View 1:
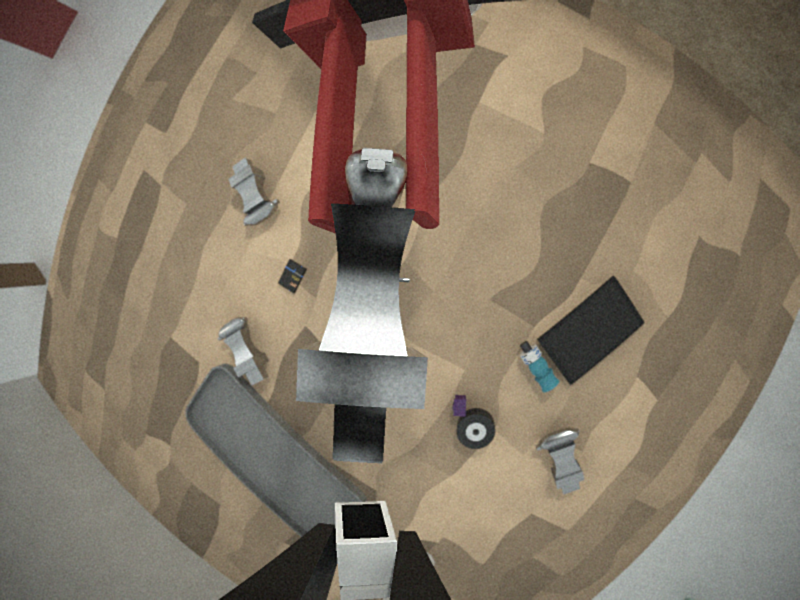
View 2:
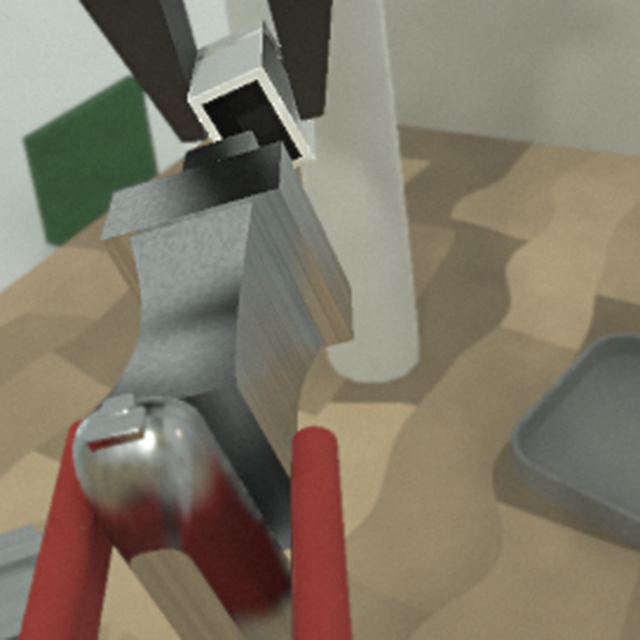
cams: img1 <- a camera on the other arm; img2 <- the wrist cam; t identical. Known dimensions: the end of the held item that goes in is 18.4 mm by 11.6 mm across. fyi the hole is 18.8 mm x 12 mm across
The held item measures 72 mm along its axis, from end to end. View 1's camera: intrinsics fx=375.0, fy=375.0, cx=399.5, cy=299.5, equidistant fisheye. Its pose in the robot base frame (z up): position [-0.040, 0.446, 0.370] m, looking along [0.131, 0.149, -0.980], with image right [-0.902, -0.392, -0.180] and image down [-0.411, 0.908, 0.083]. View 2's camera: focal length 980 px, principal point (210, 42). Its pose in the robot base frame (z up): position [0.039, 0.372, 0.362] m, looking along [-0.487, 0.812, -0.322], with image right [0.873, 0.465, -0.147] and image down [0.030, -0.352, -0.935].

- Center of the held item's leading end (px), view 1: (358, 449)
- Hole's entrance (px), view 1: (363, 520)
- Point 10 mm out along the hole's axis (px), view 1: (362, 491)
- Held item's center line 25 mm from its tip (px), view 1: (363, 352)
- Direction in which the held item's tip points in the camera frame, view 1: [-0.06, 1.00, -0.06]
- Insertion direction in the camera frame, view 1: [-0.01, 1.00, -0.01]
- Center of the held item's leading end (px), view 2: (240, 181)
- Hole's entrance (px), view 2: (252, 130)
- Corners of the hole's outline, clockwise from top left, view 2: (200, 104), (257, 78), (302, 156), (247, 180)
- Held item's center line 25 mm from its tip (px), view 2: (229, 286)
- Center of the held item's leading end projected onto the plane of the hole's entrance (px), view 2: (245, 108)
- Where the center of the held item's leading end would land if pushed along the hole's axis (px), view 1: (360, 529)
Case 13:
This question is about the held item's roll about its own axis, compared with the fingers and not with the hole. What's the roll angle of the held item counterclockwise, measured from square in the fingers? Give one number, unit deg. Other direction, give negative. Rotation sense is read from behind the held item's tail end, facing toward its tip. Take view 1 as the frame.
22
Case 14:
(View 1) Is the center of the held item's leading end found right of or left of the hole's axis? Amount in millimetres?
0.8 mm left
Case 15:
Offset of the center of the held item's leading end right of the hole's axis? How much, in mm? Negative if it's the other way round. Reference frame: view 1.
-0.8
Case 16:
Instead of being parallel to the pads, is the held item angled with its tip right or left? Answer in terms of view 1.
Left
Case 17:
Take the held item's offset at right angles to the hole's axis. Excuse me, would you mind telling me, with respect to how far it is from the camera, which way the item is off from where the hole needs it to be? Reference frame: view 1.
Too near the camera
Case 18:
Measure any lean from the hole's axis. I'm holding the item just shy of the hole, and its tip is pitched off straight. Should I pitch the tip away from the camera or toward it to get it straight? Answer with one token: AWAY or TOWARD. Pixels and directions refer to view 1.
AWAY
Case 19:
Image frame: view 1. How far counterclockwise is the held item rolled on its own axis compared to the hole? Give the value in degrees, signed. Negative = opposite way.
-5
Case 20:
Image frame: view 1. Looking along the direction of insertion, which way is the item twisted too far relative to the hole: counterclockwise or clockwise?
clockwise
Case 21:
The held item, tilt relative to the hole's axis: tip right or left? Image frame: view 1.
Left
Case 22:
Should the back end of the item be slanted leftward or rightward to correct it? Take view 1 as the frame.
It should be slanted leftward.
